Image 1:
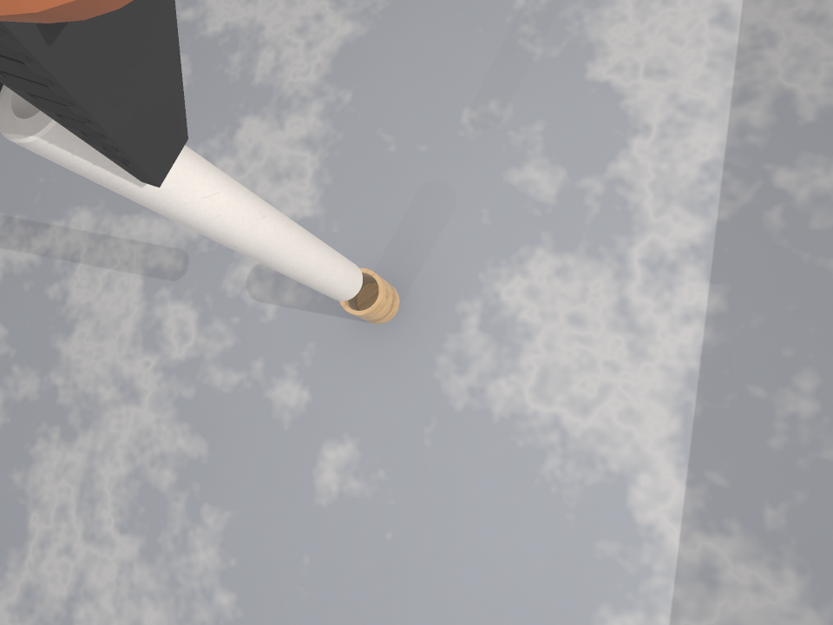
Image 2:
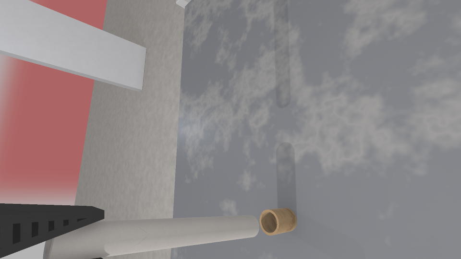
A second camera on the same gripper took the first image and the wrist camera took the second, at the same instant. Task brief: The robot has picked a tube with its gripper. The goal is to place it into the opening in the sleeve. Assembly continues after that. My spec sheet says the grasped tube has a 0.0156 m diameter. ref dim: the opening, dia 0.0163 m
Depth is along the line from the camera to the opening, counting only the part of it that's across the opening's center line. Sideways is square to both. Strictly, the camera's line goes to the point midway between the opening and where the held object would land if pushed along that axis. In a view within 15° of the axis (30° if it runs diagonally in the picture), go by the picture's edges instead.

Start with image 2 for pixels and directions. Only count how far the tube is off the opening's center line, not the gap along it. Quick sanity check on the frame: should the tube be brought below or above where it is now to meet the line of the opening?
Above
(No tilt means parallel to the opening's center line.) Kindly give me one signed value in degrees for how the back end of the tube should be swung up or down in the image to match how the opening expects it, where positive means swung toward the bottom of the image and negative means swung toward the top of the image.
+3°
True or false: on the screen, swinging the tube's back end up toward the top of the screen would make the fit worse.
True
